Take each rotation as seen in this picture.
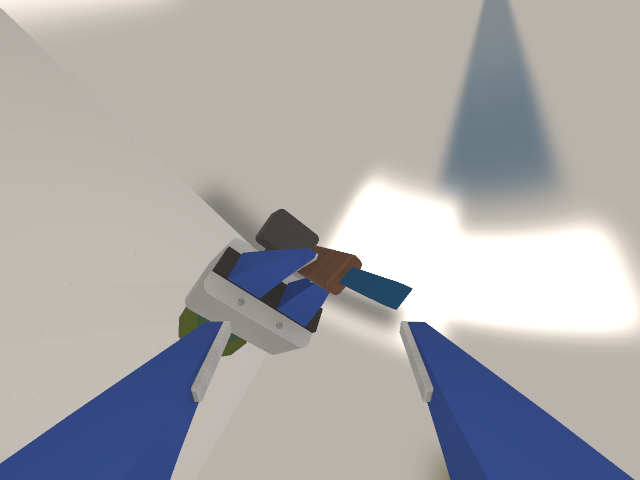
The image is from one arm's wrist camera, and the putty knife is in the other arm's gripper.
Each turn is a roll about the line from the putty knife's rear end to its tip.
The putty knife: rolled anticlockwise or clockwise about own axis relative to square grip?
clockwise
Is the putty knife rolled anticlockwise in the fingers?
no
